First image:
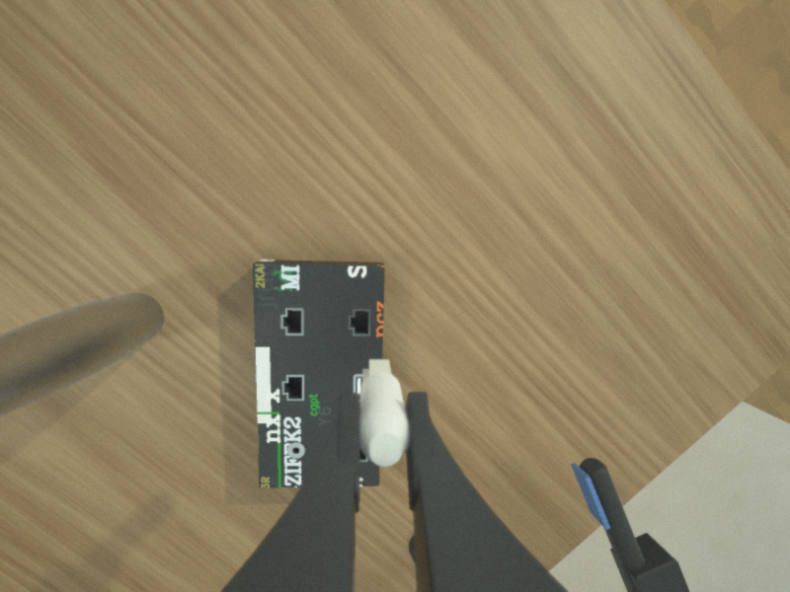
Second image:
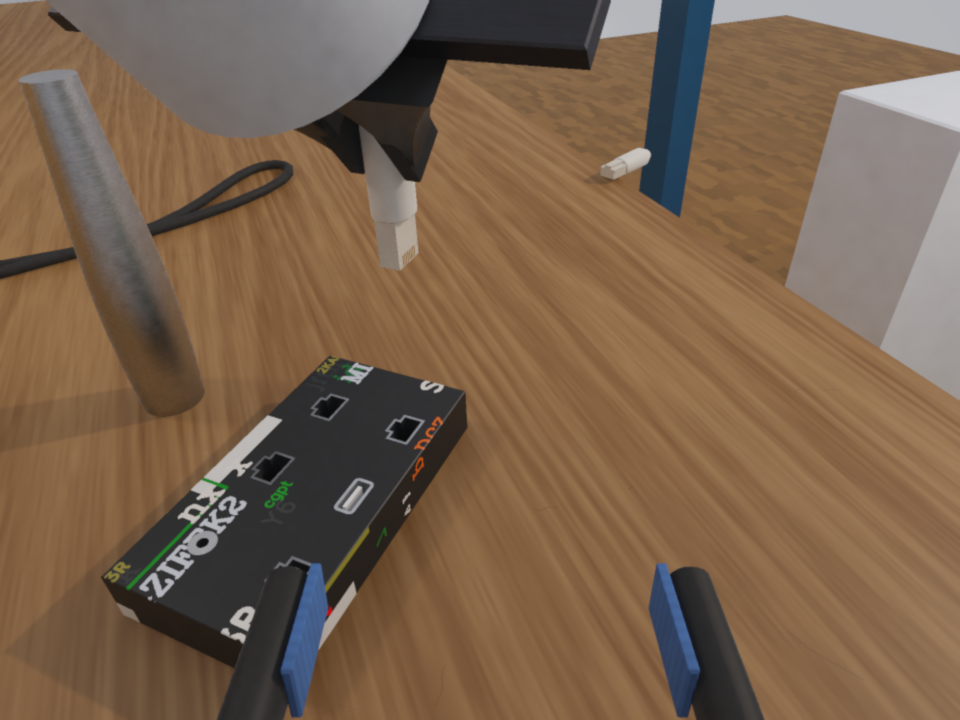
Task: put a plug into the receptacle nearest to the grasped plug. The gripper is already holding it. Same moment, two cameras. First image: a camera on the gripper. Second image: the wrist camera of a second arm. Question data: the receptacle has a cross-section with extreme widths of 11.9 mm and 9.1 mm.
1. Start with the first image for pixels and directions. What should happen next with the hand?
Shift the plug 6.4 mm to the left and 1.3 mm toward the top of the picture. Then slide it straight in.
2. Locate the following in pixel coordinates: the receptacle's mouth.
[361, 322]
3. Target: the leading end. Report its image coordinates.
[379, 375]
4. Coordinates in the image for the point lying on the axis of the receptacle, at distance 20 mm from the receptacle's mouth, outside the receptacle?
[361, 332]
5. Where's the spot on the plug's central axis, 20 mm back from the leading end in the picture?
[381, 399]
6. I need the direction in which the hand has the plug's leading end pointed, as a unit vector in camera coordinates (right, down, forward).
[-0.07, -0.18, 0.98]
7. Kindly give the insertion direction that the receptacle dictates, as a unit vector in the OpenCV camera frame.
[-0.07, -0.18, 0.98]
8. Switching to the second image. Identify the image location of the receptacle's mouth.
[405, 429]
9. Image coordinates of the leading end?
[399, 260]
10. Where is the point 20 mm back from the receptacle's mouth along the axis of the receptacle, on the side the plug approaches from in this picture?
[400, 387]
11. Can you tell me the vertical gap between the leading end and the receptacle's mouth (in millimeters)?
71.7
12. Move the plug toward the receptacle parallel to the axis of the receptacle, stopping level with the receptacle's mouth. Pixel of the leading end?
[419, 436]
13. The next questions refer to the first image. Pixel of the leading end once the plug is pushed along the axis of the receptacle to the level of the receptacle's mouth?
[374, 324]
